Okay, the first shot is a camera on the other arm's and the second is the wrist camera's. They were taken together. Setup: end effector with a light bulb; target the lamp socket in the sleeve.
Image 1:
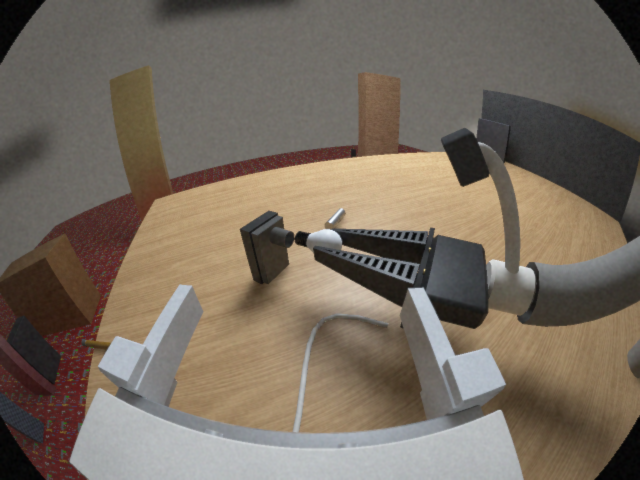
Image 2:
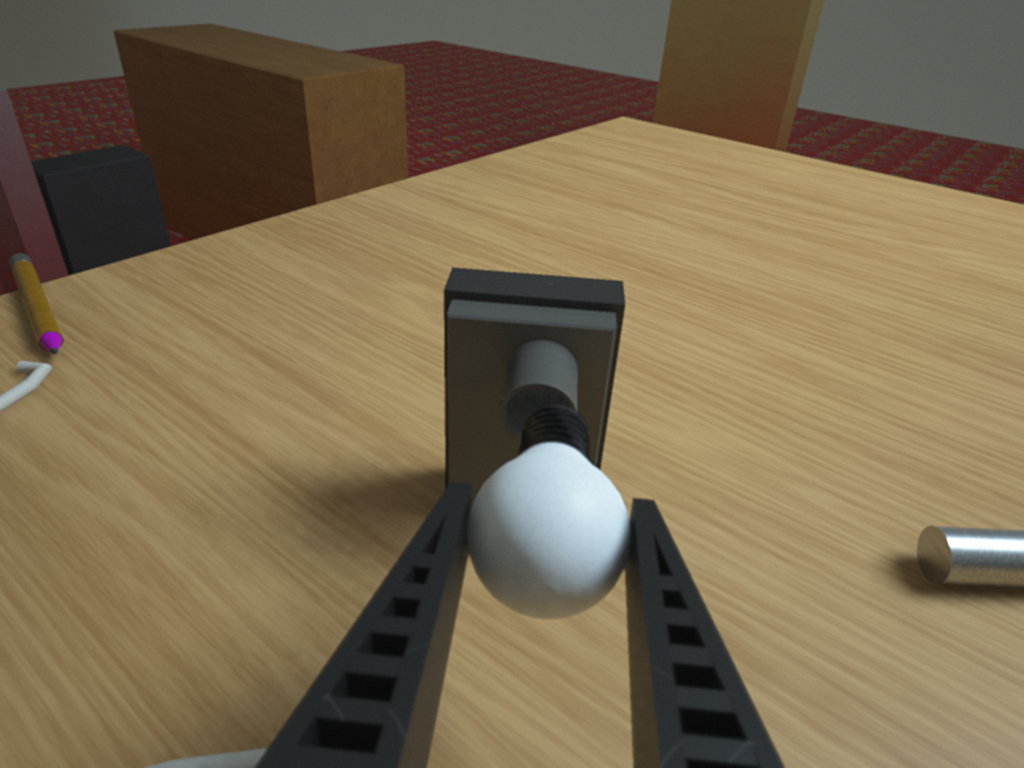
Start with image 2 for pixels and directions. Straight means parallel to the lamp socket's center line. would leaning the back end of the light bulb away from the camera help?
yes
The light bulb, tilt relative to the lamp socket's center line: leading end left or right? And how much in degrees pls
1° right
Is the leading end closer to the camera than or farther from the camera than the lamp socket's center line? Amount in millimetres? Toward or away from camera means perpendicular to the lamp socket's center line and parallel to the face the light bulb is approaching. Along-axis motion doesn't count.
2.6 mm closer
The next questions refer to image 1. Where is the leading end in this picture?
(298, 237)
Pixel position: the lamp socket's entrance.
(289, 239)
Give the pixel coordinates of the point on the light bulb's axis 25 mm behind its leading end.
(317, 242)
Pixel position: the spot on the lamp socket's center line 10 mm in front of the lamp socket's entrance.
(296, 241)
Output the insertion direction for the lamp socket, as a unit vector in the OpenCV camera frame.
[-0.87, -0.25, 0.43]
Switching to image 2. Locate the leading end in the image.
(555, 432)
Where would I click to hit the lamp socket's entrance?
(537, 416)
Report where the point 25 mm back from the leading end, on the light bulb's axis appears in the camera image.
(551, 496)
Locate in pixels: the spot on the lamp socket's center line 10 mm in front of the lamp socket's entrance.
(535, 439)
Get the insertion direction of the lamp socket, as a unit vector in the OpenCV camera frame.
[0.09, -0.55, 0.83]
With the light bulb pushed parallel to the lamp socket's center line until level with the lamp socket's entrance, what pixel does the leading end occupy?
(557, 409)
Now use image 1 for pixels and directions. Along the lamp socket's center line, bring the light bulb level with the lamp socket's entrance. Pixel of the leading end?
(291, 235)
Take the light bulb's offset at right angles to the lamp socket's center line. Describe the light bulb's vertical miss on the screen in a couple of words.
Too far up
